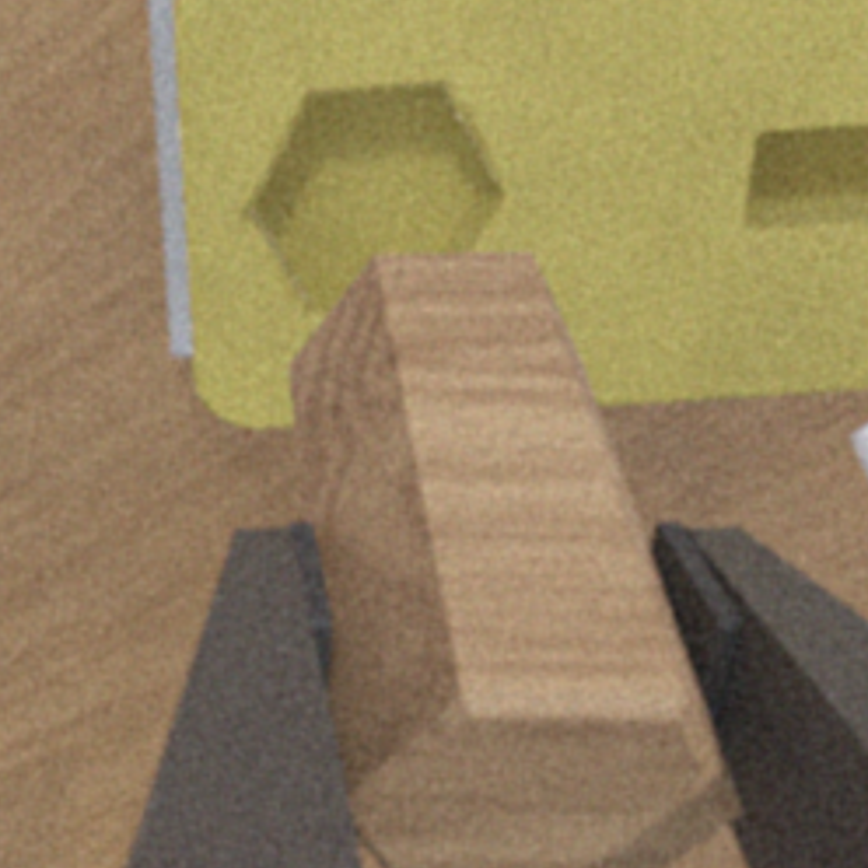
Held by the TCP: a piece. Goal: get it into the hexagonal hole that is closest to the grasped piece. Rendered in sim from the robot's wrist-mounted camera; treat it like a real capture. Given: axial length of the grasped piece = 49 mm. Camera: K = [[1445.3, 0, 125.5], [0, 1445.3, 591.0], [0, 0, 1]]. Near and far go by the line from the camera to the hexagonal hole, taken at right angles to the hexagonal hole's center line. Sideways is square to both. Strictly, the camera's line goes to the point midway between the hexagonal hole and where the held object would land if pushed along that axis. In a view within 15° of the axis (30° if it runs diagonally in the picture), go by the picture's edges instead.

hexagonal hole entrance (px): (377, 208)
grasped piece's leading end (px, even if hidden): (433, 358)
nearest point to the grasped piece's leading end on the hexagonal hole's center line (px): (449, 368)
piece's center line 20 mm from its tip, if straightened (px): (479, 462)
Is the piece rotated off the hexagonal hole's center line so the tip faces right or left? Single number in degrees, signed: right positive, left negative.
6.2
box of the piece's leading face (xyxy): [307, 257, 562, 448]
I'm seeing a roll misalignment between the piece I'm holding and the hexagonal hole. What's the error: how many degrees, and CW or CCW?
3.9° CW
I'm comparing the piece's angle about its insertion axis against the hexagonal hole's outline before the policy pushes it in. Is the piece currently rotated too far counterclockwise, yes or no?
No.
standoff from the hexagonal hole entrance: 46.5 mm
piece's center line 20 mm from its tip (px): (469, 511)
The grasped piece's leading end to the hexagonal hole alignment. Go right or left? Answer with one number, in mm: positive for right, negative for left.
0.9
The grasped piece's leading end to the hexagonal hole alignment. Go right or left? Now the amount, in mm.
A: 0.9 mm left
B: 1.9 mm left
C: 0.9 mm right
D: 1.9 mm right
C
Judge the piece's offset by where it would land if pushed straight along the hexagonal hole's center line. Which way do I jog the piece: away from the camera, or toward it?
away
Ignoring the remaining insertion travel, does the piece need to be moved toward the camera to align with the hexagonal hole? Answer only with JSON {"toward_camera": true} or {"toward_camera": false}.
{"toward_camera": false}
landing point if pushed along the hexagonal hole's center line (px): (365, 200)
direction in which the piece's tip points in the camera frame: [0.02, -0.70, 0.72]
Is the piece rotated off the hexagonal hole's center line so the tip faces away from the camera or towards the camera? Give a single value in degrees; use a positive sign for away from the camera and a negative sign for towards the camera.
-11.2
